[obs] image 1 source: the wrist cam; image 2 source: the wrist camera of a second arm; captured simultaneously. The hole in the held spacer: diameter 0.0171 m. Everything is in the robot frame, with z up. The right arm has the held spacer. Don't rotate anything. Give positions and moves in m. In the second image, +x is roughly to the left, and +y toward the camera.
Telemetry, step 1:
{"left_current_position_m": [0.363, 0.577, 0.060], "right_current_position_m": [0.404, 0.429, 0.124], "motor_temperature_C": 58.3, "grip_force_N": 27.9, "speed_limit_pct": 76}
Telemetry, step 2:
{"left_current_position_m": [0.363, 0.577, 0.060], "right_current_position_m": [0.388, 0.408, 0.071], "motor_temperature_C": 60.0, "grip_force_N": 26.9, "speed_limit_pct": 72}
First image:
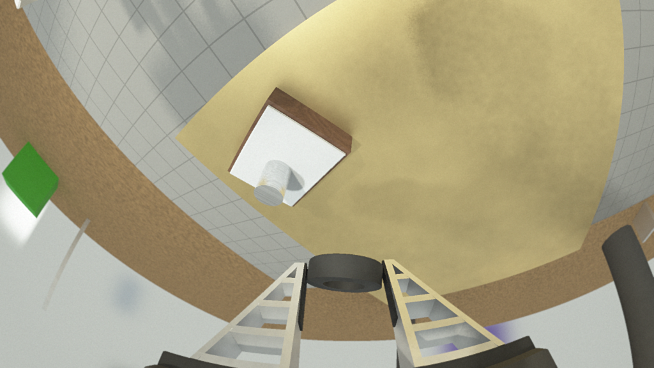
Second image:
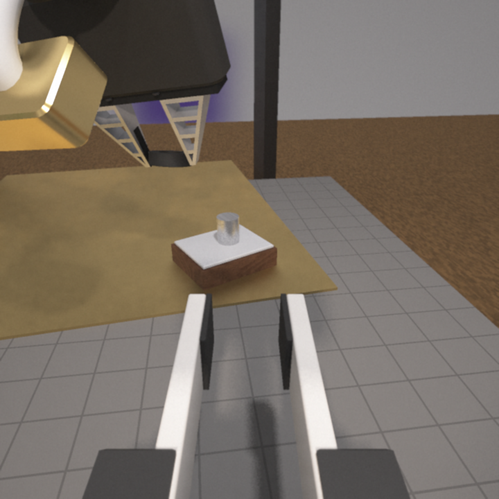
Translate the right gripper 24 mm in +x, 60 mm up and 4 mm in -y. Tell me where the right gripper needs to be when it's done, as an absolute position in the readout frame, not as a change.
[0.412, 0.404, 0.131]
